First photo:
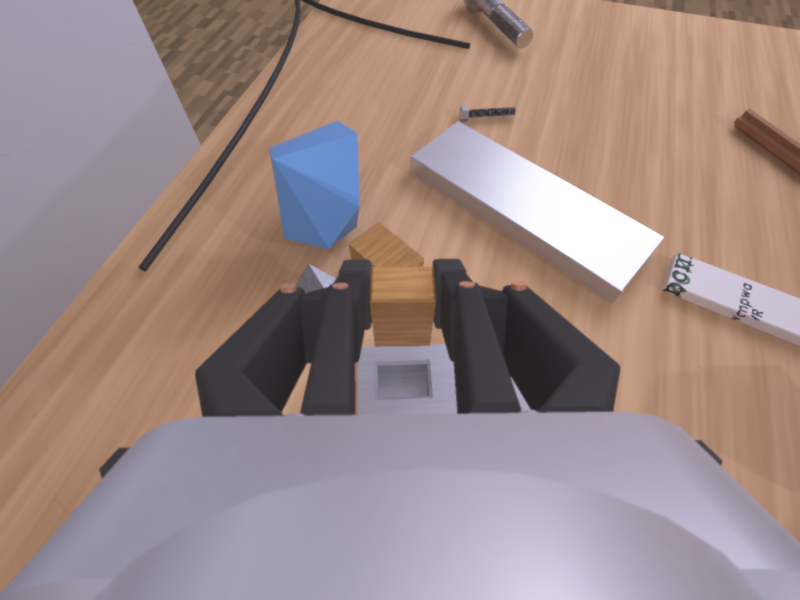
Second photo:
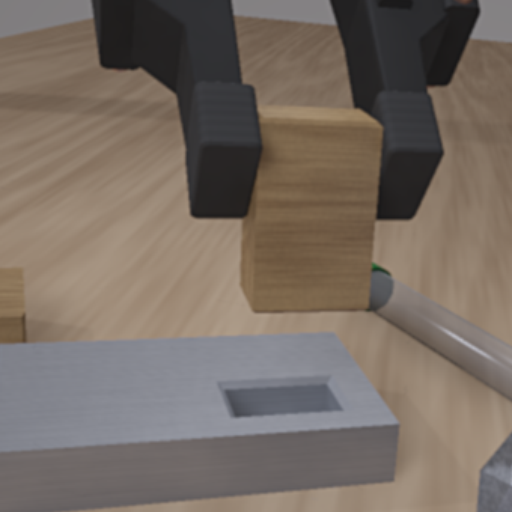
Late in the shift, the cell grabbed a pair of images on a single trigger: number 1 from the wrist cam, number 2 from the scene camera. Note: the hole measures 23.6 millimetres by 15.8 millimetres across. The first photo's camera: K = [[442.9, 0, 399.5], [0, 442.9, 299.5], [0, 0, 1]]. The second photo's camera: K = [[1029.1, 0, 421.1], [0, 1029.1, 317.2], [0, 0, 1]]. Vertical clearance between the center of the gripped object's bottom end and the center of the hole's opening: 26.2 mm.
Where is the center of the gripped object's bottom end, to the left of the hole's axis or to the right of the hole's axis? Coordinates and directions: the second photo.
right

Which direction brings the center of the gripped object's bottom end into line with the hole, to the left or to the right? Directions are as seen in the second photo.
left

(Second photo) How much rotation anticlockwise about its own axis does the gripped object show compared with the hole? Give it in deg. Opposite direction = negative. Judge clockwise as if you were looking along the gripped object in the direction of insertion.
-2

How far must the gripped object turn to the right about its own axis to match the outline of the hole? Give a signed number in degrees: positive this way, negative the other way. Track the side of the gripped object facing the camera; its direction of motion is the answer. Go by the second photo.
2

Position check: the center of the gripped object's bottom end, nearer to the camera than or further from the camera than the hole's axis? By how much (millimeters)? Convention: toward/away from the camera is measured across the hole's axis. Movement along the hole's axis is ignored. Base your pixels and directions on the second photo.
11.3 mm nearer

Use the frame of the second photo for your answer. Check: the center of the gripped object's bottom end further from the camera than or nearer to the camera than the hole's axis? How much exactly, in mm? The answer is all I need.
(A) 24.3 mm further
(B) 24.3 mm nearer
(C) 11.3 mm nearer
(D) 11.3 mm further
C

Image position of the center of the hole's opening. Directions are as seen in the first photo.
(402, 379)

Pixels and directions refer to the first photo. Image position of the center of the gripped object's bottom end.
(402, 331)

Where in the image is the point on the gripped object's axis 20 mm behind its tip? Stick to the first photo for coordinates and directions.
(402, 307)

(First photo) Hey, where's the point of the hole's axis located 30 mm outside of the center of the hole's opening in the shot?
(403, 352)

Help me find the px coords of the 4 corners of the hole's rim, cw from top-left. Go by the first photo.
(377, 364), (427, 362), (429, 394), (377, 396)

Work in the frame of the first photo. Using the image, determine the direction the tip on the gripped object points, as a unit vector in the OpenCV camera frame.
[0.00, 0.52, 0.86]

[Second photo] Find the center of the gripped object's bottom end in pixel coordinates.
(302, 300)

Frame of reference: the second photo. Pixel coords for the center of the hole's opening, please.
(284, 395)

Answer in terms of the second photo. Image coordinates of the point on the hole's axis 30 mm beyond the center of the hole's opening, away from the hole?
(291, 264)

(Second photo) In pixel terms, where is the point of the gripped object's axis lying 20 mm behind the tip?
(308, 203)

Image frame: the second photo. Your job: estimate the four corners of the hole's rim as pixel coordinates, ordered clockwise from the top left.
(224, 383), (327, 378), (346, 407), (236, 414)

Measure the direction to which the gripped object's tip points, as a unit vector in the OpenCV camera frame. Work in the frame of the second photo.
[-0.09, 0.94, 0.34]

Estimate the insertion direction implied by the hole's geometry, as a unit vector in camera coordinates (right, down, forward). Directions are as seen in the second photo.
[-0.09, 0.94, 0.34]

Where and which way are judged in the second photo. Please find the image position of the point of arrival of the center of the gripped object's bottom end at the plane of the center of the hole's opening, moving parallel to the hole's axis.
(296, 418)

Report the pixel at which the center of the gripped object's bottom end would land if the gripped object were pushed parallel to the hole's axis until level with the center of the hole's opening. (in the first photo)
(401, 356)

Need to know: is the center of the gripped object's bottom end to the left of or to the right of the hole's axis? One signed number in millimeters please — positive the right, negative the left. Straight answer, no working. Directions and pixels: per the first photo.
-0.5

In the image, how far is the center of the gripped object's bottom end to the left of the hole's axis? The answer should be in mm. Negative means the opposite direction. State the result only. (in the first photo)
0.5
